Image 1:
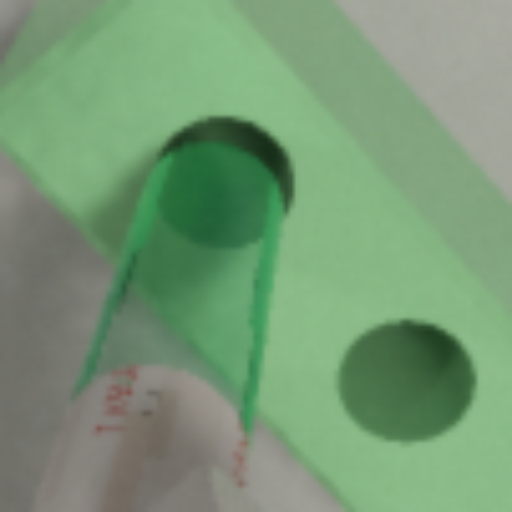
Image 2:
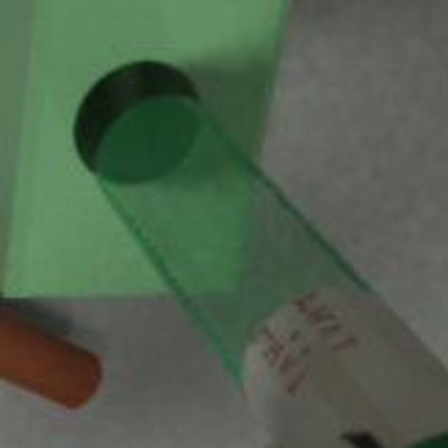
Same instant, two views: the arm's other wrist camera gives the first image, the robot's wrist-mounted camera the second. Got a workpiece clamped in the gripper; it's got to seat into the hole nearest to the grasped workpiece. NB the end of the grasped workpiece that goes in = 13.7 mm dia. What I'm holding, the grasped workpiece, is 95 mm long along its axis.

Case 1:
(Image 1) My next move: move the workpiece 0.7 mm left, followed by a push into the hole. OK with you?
Not yet. That move goes the wrong way. Shift the workpiece 0.7 mm right. Then slide it straight in.
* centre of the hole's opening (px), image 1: (223, 183)
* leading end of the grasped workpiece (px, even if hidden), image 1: (212, 205)
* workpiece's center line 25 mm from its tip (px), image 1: (185, 318)
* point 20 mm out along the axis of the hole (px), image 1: (210, 264)
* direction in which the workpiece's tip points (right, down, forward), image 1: [0.12, -0.37, 0.92]
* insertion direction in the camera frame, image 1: [0.09, -0.37, 0.93]
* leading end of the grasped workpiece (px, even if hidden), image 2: (155, 153)
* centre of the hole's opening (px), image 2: (137, 124)
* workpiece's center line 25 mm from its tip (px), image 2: (234, 252)
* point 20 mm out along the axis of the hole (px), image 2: (191, 192)
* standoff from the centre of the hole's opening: 7.0 mm
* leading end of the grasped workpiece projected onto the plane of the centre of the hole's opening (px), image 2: (137, 131)
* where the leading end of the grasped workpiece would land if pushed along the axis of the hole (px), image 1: (217, 178)
